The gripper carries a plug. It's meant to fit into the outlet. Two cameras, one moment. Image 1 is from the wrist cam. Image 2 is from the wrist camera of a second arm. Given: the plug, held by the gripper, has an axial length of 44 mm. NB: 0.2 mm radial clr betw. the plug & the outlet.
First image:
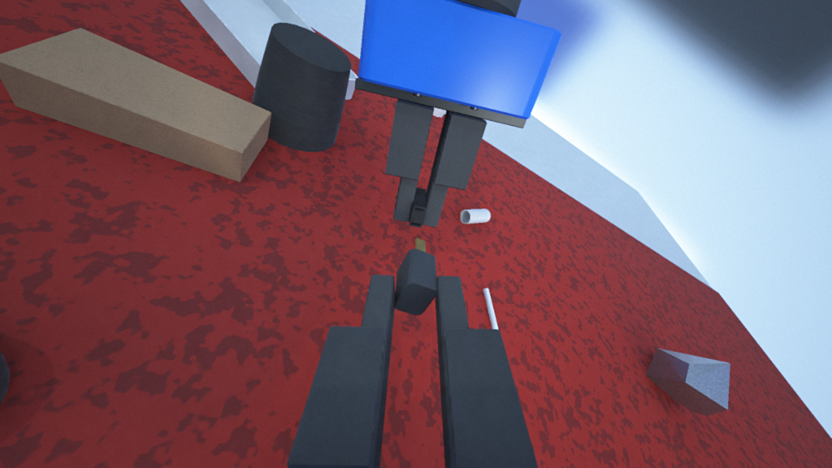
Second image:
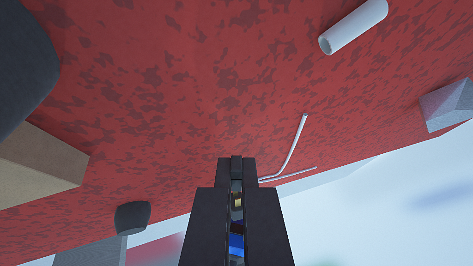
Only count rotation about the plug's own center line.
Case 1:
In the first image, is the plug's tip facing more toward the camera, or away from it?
Away

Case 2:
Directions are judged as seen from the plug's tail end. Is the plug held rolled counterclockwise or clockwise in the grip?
Clockwise

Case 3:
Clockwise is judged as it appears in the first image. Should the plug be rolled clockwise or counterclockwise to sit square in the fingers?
Counterclockwise
